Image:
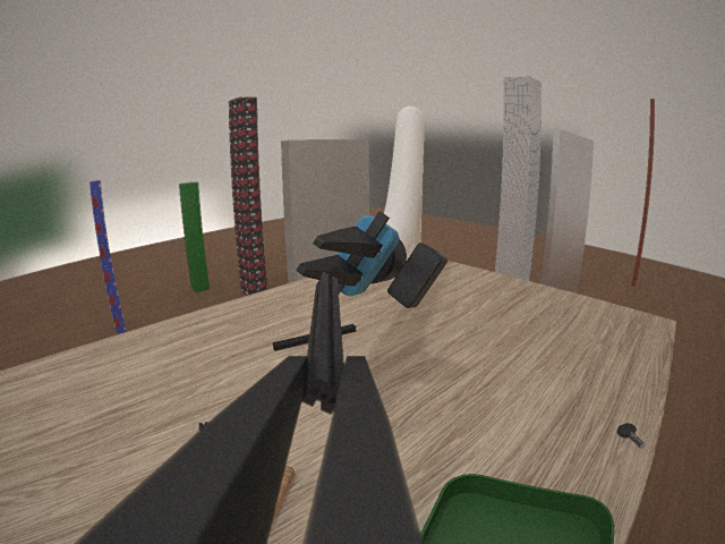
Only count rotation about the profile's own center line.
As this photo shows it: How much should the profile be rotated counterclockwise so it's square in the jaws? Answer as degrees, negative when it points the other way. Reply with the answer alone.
30.3

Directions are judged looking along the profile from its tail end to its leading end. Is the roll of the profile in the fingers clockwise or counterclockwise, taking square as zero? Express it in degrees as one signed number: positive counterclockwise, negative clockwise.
-30.3

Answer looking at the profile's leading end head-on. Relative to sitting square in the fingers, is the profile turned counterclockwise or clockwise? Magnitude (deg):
Counterclockwise, 30.3 deg
